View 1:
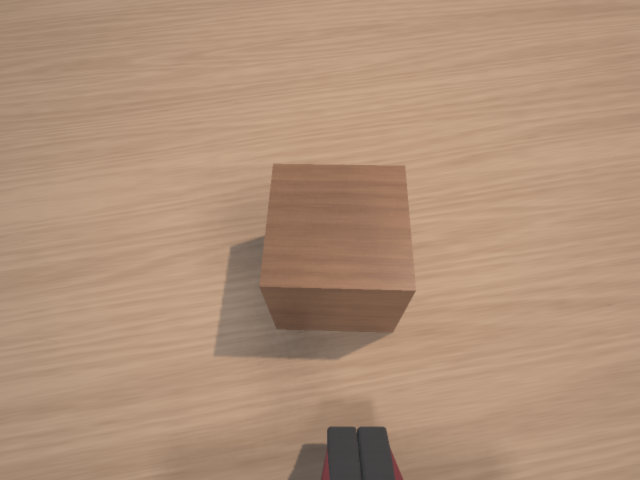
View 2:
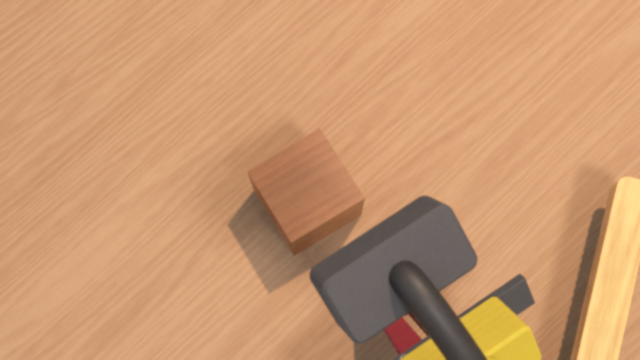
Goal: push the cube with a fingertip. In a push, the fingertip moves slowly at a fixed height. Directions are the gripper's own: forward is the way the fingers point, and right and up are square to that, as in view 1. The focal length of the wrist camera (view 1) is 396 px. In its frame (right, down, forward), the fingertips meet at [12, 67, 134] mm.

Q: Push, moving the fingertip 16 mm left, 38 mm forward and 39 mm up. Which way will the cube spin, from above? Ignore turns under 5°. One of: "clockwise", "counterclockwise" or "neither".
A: clockwise

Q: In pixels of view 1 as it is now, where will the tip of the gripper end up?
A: [311, 287]

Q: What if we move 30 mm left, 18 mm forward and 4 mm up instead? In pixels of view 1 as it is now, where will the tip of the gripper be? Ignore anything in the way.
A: [273, 395]
